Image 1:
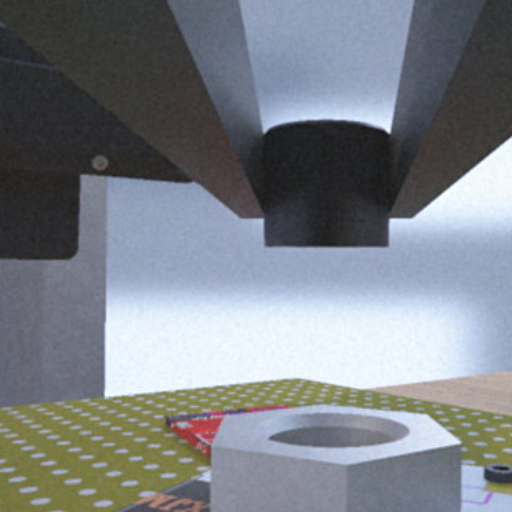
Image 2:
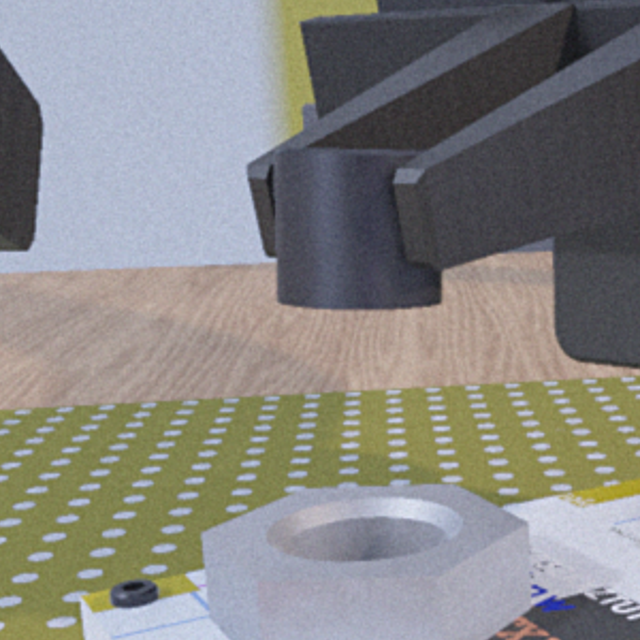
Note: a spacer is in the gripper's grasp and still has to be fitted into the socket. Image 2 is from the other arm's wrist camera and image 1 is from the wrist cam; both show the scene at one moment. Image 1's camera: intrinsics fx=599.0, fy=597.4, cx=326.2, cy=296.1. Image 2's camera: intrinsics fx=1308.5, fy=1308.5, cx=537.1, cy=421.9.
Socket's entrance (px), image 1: (332, 428)
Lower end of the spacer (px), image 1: (326, 247)
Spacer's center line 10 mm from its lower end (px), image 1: (326, 179)
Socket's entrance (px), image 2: (365, 527)
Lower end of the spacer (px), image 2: (360, 301)
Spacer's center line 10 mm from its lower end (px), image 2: (359, 211)
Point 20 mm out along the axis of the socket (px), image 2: (354, 361)
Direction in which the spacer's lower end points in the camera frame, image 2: [-0.02, 0.98, 0.20]
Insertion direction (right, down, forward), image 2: [0.03, 0.97, 0.25]
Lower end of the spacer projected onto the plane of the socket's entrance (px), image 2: (374, 528)
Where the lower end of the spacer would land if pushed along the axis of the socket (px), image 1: (324, 428)
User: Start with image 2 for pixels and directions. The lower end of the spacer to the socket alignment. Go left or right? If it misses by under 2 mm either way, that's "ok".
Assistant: ok
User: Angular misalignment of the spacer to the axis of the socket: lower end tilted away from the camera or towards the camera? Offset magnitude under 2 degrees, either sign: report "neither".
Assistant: Towards
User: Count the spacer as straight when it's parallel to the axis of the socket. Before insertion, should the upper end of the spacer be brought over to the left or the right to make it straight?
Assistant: left
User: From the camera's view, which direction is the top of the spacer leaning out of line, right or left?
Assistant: Right
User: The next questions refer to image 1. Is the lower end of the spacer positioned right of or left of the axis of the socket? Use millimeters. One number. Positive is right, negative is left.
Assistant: -1.1
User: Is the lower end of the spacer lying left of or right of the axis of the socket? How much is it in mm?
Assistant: 1.1 mm left
